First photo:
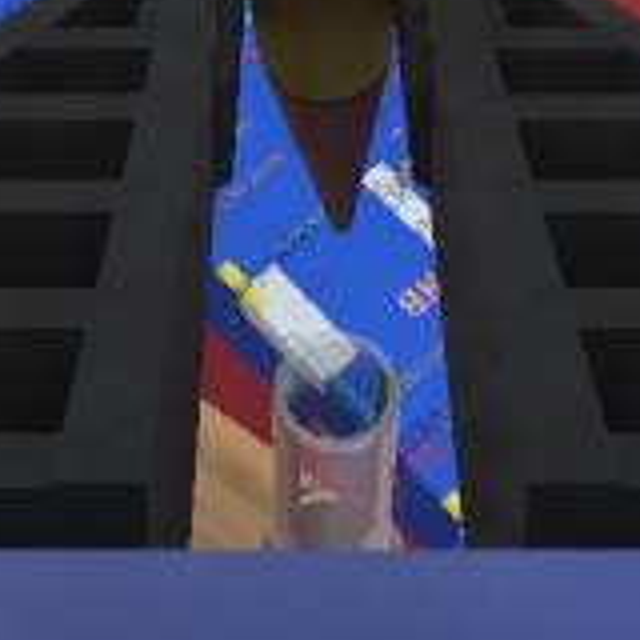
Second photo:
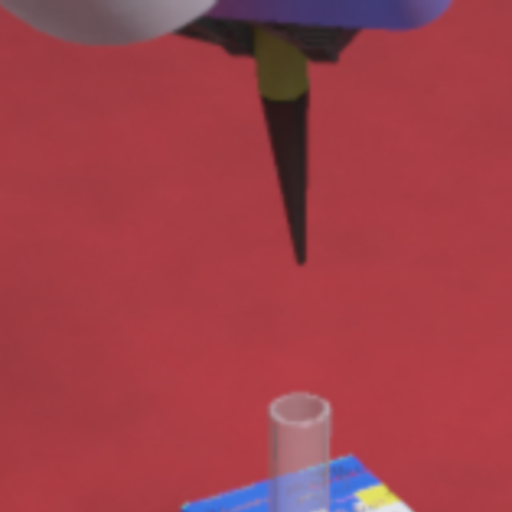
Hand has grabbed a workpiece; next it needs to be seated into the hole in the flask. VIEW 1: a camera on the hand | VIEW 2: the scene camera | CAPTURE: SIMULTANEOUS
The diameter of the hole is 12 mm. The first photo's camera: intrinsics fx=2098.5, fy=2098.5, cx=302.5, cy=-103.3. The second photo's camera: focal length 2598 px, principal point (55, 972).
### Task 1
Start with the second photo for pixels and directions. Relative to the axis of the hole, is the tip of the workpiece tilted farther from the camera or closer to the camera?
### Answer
farther
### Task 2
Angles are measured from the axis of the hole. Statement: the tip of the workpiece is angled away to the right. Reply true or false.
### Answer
true
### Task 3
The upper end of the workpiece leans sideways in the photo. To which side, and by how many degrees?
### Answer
Left, 5°
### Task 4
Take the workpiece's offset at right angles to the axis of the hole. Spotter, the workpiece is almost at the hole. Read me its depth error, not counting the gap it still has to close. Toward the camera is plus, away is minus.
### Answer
-0.9 mm
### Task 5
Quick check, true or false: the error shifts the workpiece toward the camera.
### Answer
False
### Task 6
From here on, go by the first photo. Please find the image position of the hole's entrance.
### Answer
(336, 388)
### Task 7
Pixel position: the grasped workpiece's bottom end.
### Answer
(341, 223)
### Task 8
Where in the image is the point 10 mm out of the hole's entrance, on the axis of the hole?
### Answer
(337, 351)
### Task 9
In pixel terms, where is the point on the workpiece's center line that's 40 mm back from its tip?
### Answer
(328, 69)
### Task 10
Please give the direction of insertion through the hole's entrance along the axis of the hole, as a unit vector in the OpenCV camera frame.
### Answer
[0.00, 0.60, 0.80]
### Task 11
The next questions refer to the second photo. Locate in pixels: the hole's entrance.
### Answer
(299, 408)
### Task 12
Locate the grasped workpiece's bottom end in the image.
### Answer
(301, 262)
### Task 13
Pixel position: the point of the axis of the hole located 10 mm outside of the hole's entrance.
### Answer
(299, 371)
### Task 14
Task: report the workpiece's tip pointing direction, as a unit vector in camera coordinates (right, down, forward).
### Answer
[0.15, 0.62, 0.77]
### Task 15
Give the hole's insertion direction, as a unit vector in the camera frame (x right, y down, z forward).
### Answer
[0.06, 0.73, 0.68]
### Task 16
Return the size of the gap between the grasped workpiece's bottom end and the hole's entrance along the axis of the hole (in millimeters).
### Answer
38.2 mm
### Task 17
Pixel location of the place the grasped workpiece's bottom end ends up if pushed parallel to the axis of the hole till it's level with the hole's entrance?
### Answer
(300, 406)
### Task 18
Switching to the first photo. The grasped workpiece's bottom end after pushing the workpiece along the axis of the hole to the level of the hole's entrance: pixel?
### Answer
(336, 381)
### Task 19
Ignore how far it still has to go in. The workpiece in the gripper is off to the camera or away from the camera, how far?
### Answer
Away from the camera, 1.0 mm.
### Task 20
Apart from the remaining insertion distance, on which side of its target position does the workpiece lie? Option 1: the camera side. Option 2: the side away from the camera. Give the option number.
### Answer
2
